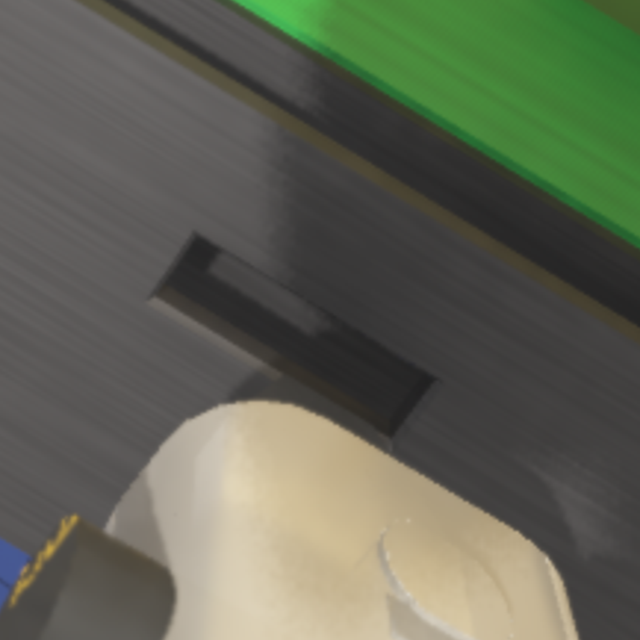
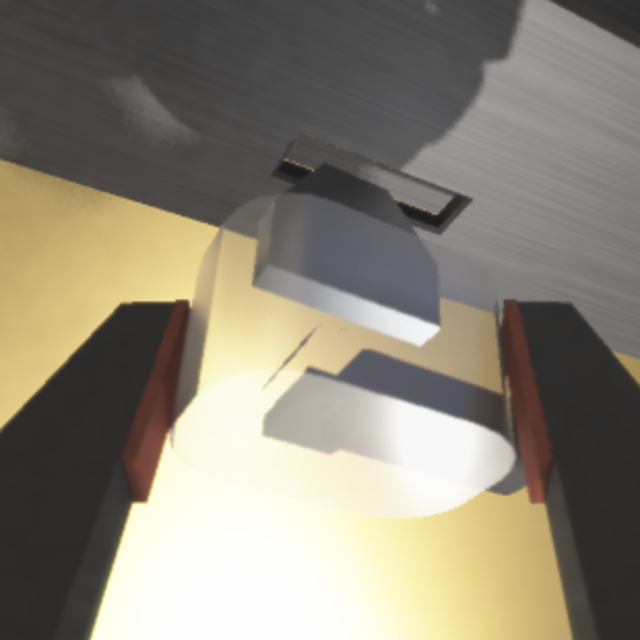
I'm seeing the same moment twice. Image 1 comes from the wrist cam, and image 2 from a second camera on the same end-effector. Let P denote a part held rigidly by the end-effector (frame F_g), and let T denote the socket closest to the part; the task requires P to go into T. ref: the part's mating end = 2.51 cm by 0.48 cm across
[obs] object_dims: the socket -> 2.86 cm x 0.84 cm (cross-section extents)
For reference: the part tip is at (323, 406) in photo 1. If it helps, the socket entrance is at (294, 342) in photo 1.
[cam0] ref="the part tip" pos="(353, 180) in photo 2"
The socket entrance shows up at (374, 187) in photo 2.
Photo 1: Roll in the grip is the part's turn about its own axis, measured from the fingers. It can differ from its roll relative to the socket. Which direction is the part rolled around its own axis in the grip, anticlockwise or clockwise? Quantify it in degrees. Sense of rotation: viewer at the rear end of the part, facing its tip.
Clockwise, 31 degrees

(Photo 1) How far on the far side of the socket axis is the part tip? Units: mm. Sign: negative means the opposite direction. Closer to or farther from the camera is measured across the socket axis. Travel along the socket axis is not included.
4.8

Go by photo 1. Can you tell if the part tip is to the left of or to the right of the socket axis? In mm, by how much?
Right, 3.0 mm

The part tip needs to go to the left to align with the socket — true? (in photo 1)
Yes

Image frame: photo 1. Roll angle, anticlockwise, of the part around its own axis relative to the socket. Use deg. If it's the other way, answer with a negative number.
-1

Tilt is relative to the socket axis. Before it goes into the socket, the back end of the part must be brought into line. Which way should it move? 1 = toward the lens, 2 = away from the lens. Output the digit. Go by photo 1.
1

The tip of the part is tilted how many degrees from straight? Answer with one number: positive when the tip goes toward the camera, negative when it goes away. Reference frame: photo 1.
+3°
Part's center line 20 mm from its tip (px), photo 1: (332, 581)
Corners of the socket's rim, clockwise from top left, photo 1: (196, 238), (436, 384), (391, 444), (154, 300)
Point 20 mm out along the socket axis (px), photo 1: (289, 491)
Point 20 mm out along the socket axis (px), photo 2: (379, 293)
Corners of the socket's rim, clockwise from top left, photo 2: (300, 136), (467, 200), (438, 231), (276, 174)
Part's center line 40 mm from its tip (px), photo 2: (346, 419)
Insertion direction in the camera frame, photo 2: [-0.04, -0.83, 0.55]
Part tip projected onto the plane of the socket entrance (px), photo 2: (352, 165)
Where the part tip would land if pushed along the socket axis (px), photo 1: (323, 386)
